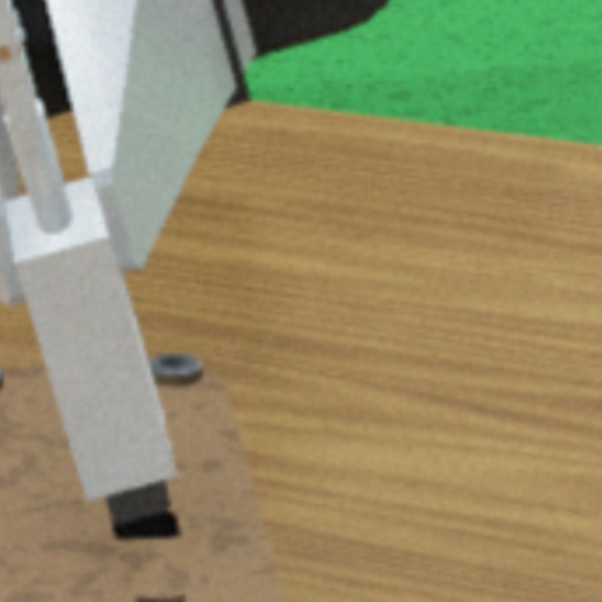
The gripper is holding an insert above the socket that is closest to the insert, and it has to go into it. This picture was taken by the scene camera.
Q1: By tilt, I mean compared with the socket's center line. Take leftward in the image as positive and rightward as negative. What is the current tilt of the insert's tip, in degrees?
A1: -14°
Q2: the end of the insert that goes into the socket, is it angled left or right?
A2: right
